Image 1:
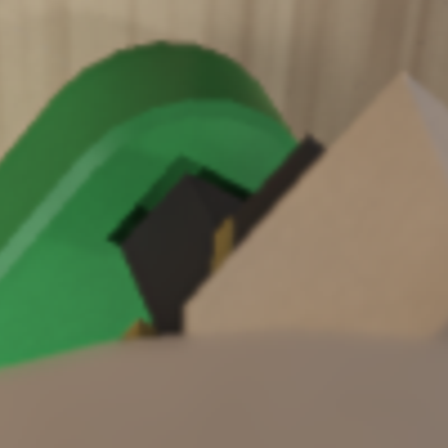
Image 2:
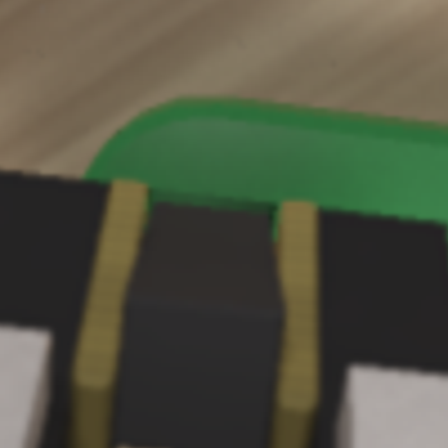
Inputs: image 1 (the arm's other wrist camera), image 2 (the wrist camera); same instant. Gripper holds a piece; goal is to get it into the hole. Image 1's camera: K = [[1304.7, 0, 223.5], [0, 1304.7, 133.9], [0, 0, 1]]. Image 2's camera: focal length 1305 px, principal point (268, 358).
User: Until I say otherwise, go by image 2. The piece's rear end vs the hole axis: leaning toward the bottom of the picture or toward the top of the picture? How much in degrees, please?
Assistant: 0°
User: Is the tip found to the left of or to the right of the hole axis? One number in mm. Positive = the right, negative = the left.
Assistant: 0.0
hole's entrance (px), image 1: (185, 218)
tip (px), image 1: (189, 225)
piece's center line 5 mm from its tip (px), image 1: (208, 264)
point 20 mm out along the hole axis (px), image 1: (271, 389)
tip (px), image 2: (205, 262)
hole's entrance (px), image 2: (206, 258)
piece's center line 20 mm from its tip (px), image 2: (200, 325)
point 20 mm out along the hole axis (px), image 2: (201, 320)
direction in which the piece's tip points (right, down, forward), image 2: [-0.03, -0.27, 0.96]
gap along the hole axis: 1.0 mm
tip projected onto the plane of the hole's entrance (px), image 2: (205, 259)
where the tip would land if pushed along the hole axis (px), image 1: (185, 217)
